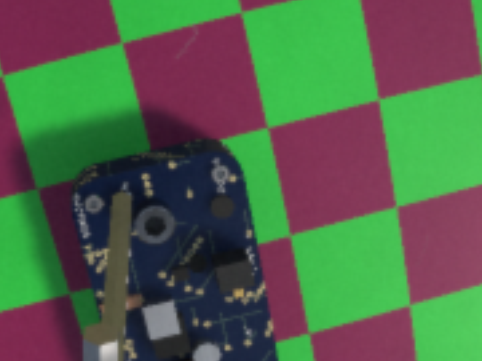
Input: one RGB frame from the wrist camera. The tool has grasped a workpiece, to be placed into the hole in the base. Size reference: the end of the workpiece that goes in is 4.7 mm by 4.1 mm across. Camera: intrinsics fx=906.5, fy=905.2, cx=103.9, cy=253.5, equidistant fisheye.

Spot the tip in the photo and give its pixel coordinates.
[122, 200]
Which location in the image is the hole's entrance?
[155, 226]
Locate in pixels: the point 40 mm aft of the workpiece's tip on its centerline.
[114, 312]
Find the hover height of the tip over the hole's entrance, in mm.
6.4 mm
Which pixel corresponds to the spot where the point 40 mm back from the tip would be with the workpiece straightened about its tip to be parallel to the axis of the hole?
[135, 272]
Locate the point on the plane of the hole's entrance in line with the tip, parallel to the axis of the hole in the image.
[120, 190]
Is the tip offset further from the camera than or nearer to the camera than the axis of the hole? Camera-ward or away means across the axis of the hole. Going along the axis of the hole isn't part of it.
Nearer
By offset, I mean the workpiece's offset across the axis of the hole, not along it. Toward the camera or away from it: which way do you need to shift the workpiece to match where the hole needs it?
Away
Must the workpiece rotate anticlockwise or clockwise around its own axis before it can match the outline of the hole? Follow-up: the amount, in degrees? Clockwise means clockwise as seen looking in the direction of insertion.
Hard to tell from this view: somewhere between 14° clockwise and 18° anticlockwise. A closer look or another angle would help.
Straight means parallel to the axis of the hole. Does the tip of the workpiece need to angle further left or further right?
Further left
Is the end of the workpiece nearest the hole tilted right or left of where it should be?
right
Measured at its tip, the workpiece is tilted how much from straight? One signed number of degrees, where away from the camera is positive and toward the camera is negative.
-10°
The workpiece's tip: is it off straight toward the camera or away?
Toward, by 10°.
